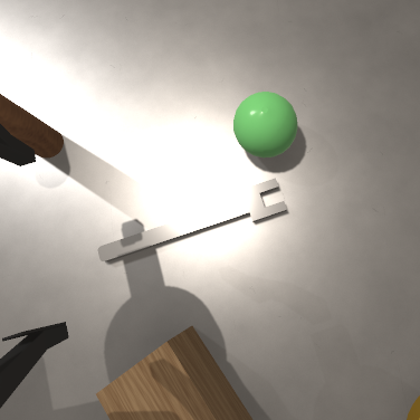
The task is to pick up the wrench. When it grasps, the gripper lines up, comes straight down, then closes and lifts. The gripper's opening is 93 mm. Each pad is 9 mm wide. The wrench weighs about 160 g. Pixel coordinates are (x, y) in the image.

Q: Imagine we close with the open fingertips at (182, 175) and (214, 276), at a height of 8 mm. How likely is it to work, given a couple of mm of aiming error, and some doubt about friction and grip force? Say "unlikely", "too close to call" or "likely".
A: too close to call
